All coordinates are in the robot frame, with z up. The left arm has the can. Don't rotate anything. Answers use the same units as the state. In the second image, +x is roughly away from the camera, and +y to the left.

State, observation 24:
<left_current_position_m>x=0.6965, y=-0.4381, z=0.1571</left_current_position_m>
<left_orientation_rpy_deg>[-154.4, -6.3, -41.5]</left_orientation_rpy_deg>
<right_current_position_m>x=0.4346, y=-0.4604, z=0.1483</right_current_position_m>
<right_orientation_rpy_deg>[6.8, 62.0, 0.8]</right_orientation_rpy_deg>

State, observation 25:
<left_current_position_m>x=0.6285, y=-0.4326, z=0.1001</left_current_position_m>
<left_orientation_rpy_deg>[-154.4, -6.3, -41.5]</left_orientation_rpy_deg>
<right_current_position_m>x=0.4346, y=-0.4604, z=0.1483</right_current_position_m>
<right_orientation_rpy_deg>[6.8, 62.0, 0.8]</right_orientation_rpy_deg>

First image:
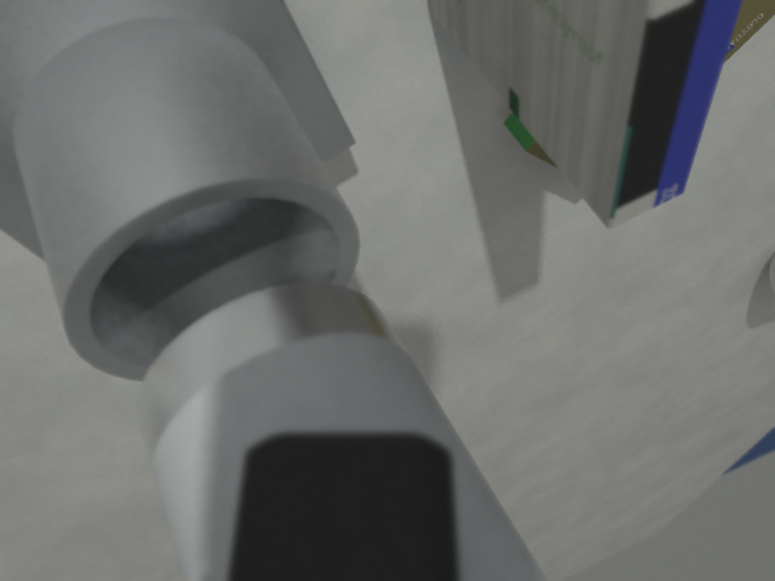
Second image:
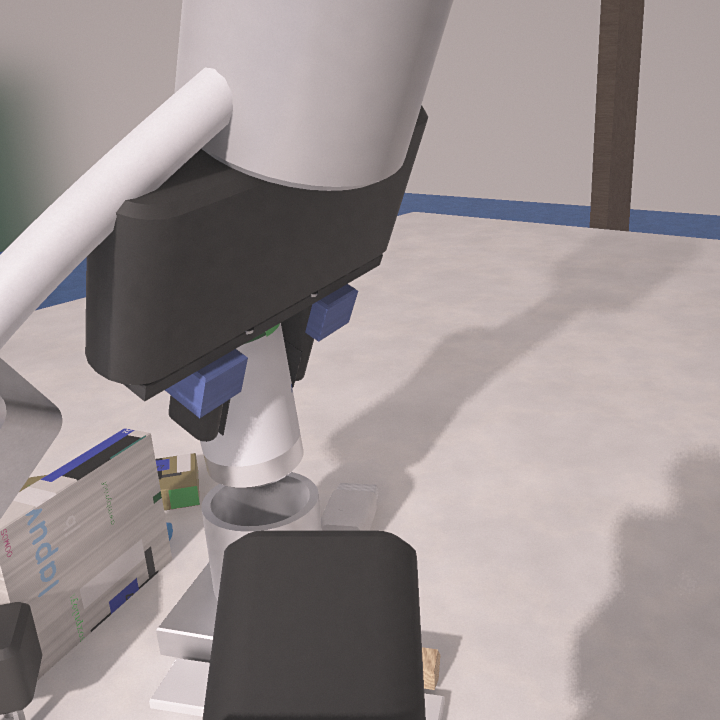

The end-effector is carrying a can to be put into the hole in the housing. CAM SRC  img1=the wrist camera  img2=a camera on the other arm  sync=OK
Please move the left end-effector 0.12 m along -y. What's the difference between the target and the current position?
x=0.0000, y=-0.1200, z=0.0000

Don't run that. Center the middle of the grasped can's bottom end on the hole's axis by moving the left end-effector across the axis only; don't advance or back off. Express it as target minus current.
x=-0.0020, y=-0.0001, z=0.0000
